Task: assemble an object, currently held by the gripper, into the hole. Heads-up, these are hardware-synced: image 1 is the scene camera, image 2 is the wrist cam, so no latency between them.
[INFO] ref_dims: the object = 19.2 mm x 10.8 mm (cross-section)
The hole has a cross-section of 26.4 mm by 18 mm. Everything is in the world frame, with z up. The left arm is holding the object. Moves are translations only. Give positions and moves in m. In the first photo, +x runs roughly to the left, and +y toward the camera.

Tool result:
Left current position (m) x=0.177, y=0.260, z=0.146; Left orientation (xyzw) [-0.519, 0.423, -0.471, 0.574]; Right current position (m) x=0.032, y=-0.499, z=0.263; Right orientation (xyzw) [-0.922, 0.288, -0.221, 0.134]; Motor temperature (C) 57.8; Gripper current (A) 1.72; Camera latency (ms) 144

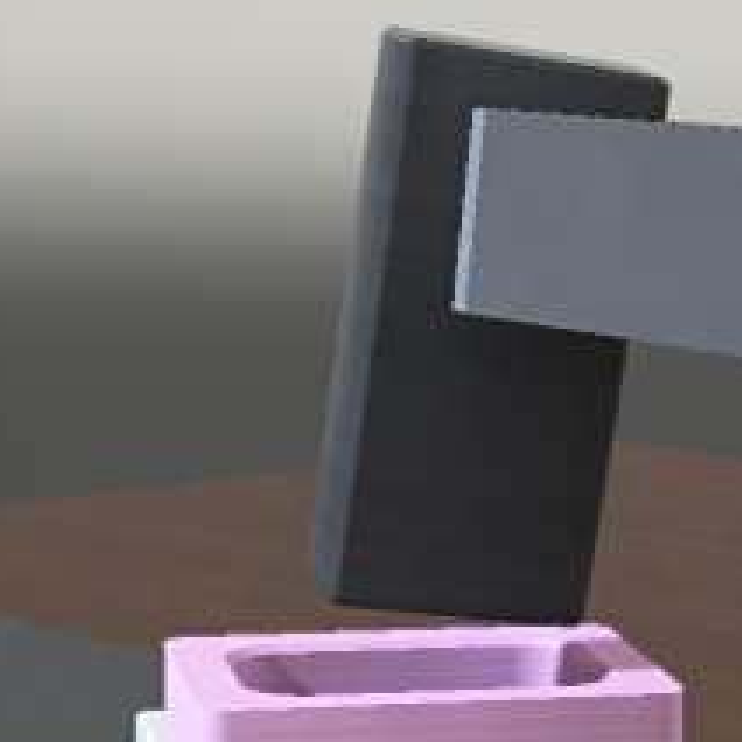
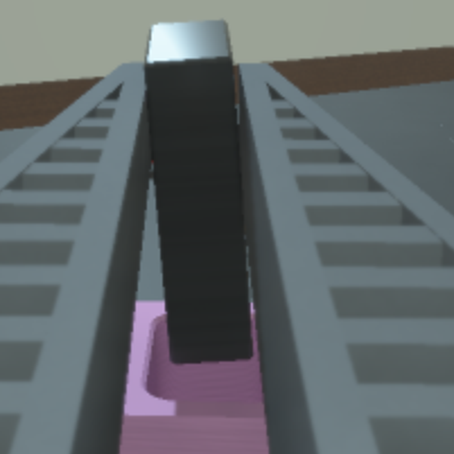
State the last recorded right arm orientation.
[-0.922, 0.288, -0.221, 0.134]
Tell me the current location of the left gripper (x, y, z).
x=0.177, y=0.260, z=0.146
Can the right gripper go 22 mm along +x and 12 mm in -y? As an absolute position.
x=0.054, y=-0.511, z=0.263
